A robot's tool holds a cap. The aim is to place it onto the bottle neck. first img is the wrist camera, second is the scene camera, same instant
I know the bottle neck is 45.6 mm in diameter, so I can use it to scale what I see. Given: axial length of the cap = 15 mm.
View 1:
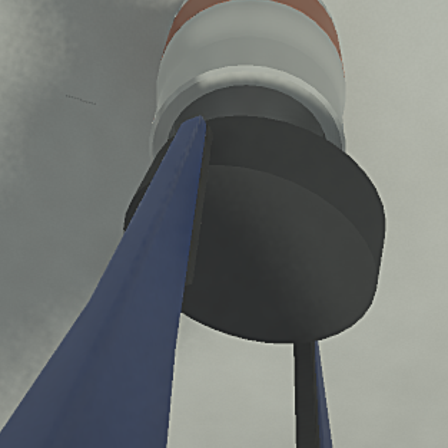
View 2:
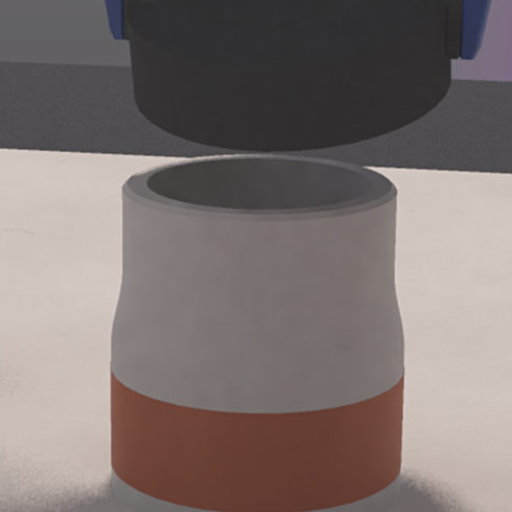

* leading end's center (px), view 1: (263, 214)
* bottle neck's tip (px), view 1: (247, 158)
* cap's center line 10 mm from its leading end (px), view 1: (251, 248)
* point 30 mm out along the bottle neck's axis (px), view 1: (241, 245)
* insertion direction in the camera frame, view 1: [0.04, -0.65, 0.76]
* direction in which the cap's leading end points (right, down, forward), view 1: [0.26, -0.70, 0.66]
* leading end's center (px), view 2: (291, 83)
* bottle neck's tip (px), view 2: (259, 182)
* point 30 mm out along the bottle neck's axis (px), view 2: (261, 1)
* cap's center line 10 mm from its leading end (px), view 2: (288, 26)
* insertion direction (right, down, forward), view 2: [0.00, 0.96, 0.28]
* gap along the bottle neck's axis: 16.5 mm
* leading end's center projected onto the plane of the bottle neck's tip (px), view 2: (290, 181)
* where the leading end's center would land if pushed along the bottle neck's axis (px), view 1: (264, 169)
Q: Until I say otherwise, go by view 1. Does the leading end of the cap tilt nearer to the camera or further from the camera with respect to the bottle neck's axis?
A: nearer
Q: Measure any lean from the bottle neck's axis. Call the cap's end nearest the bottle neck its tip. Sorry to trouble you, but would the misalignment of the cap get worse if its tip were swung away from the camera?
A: No
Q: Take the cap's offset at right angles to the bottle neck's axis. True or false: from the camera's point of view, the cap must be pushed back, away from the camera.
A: False
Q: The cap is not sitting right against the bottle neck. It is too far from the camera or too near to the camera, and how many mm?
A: Too far from the camera, by 3.1 mm.
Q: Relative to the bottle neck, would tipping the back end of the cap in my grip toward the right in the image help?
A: Yes
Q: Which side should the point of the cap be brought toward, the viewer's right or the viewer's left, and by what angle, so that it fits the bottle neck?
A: The viewer's left, 13°
